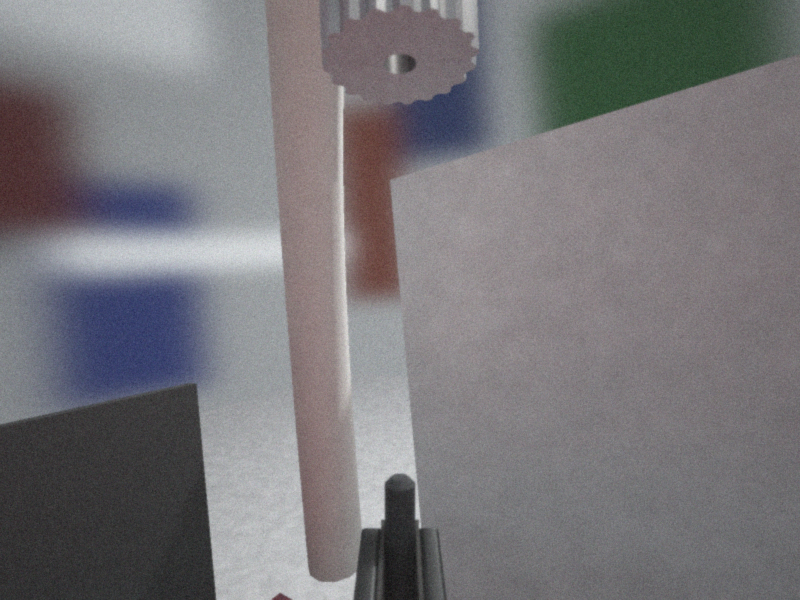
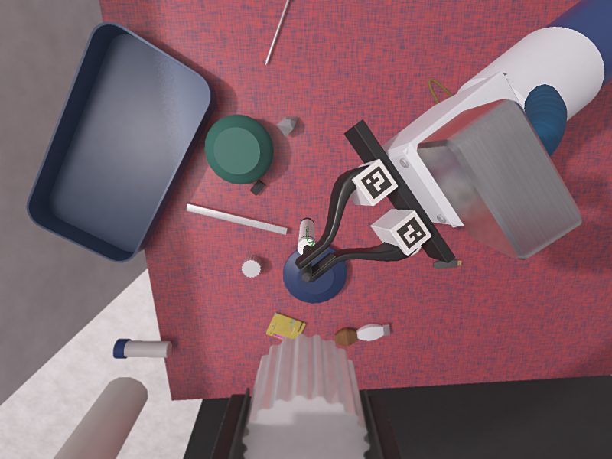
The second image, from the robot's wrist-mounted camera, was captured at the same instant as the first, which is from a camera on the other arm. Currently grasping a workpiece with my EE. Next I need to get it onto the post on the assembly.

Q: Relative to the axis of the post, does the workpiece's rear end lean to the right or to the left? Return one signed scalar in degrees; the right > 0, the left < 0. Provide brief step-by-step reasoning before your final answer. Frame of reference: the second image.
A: Leading end at (306, 376)
20 mm back along its center line: (305, 445)
If it were straight, that would be at (305, 442)
The difference has a component of 0.1 px to the left
At about 4.78 px/mm, that's 0.1 / 4.78 = 0.0 mm
Its rear end leans asin(0.0 / 20) = 0° that way
=> 0
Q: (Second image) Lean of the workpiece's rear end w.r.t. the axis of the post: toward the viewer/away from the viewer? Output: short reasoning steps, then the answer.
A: If it were straight, the workpiece would be seen about 38° from end-on
It's seen about 41° from end-on
Its rear end leans 41 - 38 = 3° away from the viewer, so its leading end points toward the viewer
=> away
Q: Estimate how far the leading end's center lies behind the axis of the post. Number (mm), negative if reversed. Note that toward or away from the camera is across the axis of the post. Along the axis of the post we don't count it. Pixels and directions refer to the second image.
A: 0.0
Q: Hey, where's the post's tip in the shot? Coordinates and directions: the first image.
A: (399, 476)
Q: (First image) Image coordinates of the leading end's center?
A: (400, 64)
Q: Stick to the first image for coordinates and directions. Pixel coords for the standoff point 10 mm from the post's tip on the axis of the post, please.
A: (399, 418)
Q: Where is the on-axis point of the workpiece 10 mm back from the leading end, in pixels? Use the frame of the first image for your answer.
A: (397, 7)
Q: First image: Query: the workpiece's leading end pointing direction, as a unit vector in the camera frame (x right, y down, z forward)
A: [0.04, 1.00, -0.03]
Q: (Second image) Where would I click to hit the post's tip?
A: (306, 278)
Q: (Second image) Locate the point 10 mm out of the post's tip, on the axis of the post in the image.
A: (306, 286)
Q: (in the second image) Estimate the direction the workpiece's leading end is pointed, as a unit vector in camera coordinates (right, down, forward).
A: [0.01, -0.27, 0.96]
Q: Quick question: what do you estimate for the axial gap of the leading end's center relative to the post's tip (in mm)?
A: 70.4 mm
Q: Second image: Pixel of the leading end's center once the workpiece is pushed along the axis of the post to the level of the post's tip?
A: (306, 278)
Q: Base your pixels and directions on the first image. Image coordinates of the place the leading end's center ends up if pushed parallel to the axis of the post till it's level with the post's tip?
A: (400, 476)
